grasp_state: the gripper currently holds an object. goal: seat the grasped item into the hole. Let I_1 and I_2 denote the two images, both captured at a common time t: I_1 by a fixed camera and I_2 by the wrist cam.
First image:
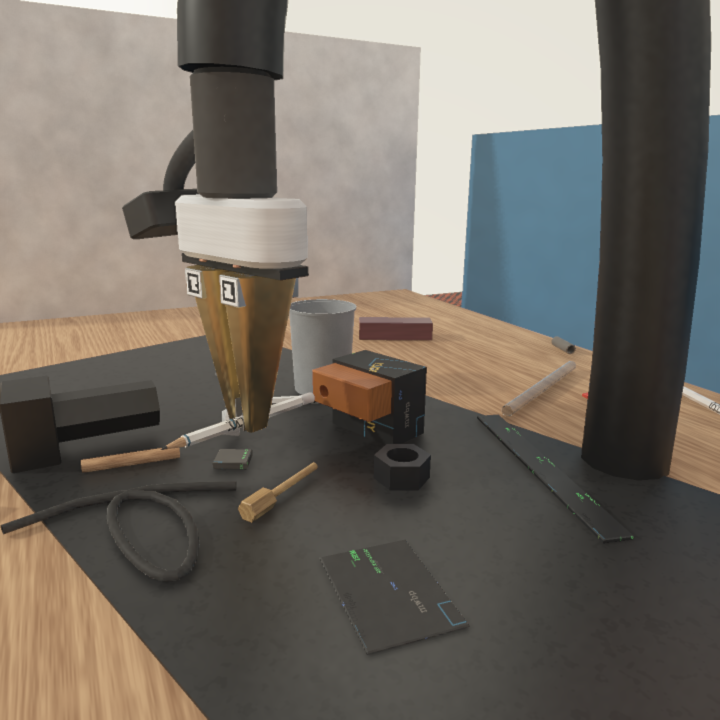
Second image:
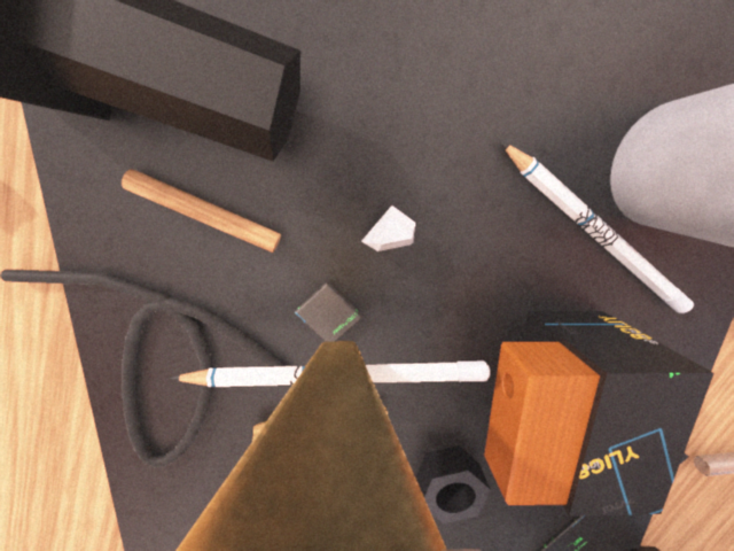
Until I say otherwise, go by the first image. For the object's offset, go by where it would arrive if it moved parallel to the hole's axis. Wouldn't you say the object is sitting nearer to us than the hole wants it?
No
